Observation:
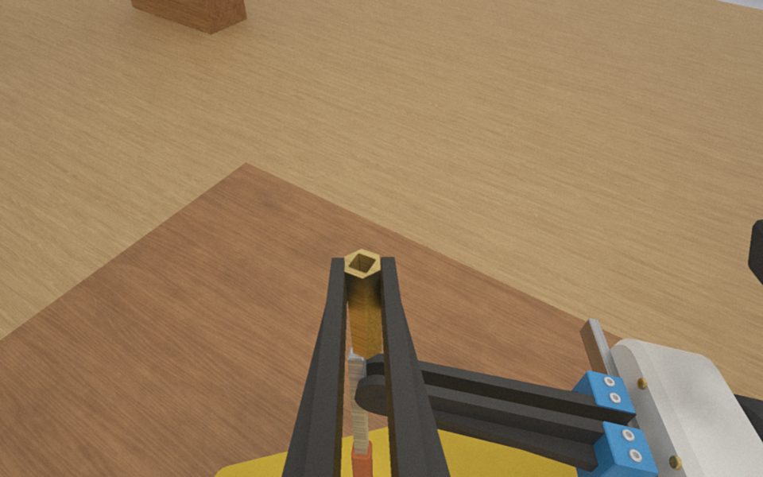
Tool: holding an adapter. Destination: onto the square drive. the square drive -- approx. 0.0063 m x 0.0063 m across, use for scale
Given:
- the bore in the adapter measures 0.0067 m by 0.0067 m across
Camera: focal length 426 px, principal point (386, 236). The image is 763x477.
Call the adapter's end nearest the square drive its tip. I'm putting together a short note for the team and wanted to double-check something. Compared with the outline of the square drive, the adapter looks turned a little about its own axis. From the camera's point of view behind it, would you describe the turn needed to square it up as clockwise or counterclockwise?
Counterclockwise

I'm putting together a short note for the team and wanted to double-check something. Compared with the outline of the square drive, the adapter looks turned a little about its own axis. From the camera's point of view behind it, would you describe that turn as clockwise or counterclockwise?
Clockwise

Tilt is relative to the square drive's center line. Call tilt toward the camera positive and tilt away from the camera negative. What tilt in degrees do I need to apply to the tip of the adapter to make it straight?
+6°

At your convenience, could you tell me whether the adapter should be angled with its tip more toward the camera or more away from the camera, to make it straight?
Toward

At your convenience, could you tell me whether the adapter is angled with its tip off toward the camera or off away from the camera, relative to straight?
Away

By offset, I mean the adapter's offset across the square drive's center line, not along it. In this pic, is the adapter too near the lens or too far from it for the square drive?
Too near

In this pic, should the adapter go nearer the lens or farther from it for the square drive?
Farther

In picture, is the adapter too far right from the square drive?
Yes

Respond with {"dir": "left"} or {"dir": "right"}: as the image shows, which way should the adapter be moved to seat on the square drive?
{"dir": "left"}

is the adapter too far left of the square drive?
no
